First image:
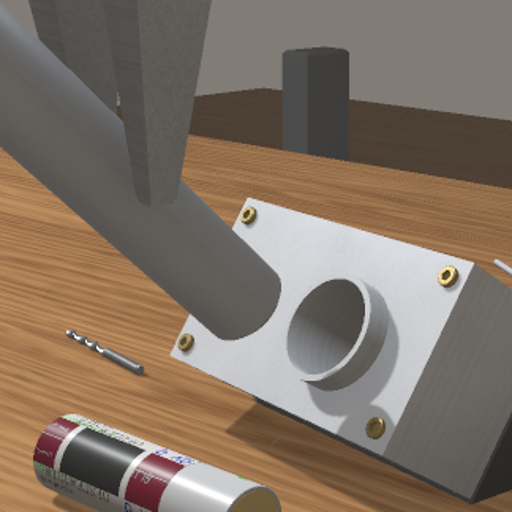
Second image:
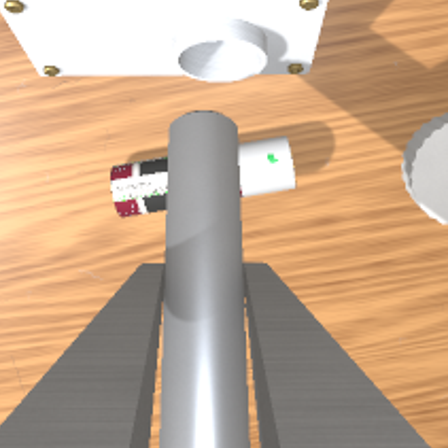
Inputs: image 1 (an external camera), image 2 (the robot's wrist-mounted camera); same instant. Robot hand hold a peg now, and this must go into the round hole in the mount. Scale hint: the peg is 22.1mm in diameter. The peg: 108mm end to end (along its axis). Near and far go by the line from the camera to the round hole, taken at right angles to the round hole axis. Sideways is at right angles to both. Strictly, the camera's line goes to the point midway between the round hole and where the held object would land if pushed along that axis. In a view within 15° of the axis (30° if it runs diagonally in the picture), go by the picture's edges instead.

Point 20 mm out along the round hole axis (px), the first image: x=272, y=296
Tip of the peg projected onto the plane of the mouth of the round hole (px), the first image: x=304, y=338
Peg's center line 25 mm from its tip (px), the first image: x=188, y=251
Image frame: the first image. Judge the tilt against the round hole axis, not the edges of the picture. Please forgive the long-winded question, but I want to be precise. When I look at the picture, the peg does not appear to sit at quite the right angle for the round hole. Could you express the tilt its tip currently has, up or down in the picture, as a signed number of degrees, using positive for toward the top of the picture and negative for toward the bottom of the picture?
-11.1°
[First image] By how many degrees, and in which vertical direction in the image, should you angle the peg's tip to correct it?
11.1° up
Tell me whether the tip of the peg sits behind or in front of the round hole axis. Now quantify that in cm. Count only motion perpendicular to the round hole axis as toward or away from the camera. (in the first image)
0.5 cm behind
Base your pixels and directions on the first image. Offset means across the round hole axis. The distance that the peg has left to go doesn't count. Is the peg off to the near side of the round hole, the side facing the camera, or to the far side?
far
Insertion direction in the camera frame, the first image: [0.63, 0.36, 0.69]
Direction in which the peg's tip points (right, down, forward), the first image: [0.52, 0.52, 0.67]
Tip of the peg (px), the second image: x=203, y=126
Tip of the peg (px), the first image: x=249, y=307
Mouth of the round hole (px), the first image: x=325, y=326
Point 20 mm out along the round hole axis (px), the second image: x=220, y=118
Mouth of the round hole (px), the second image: x=219, y=61
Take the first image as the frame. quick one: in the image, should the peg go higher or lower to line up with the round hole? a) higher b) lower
a
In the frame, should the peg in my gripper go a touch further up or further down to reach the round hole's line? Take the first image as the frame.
up
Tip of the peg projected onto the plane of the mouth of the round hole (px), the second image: x=203, y=68
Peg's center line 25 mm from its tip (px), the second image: x=203, y=195
